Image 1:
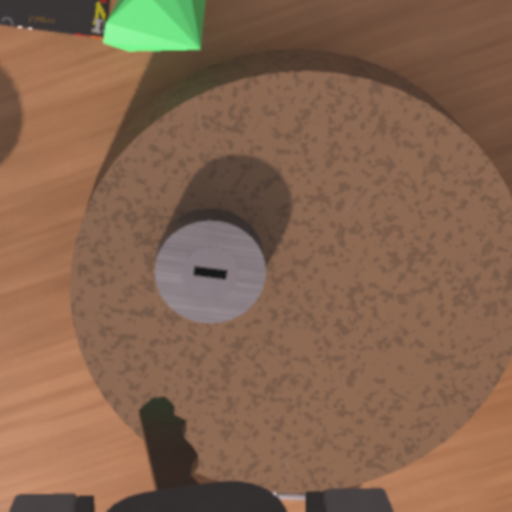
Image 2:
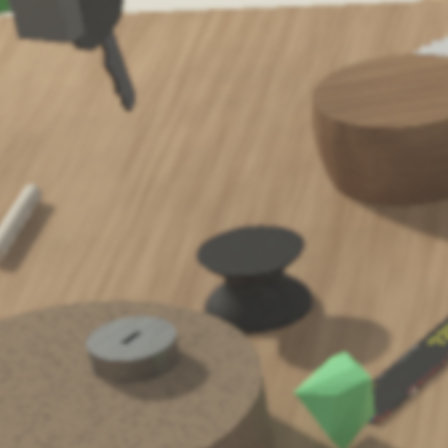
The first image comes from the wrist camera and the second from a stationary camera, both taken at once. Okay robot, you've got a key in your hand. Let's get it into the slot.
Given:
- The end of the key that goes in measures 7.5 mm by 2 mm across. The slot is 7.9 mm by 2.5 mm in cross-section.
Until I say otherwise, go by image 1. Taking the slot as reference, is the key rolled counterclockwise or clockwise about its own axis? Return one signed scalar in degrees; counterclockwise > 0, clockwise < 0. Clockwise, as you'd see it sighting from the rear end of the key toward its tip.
9
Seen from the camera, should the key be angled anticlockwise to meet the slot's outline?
No
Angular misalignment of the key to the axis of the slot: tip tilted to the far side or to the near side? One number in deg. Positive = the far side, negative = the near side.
-2
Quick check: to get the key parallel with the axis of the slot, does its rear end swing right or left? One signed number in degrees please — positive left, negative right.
11
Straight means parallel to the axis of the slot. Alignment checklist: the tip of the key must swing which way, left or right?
right
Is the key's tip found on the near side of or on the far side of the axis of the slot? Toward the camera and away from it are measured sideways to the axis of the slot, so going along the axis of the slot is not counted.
near side
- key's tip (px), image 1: (158, 402)
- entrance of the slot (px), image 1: (210, 272)
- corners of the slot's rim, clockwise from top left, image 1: (194, 265), (227, 270), (226, 279), (193, 275)
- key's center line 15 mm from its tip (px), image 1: (173, 457)
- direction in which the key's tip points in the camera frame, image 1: [-0.19, -0.31, 0.93]
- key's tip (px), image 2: (130, 109)
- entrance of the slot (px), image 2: (131, 338)
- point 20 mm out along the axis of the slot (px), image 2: (120, 278)
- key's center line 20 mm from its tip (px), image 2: (108, 48)
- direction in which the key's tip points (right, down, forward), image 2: [0.16, 0.70, 0.69]
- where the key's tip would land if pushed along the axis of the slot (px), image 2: (169, 327)
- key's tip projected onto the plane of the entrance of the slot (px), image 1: (172, 242)
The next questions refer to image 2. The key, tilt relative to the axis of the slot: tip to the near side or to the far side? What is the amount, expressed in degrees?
8° to the far side
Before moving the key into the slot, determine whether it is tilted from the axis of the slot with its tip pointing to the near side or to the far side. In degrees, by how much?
8° to the far side
